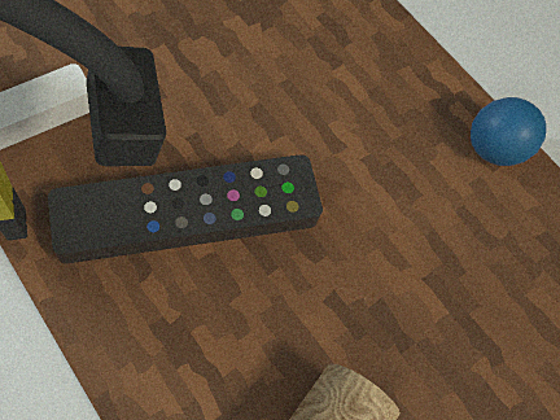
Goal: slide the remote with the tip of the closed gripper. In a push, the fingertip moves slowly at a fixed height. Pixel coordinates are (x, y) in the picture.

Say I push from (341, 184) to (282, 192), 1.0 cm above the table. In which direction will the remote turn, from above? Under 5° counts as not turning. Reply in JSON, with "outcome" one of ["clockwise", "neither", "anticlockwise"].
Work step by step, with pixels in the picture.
In the picture, it goes mostly left.
The center of mass is at (185, 208).
The push's line passes through the center of mass.
Pushing left, through the center of mass, slides it with almost no turn.
Answer: {"outcome": "neither"}
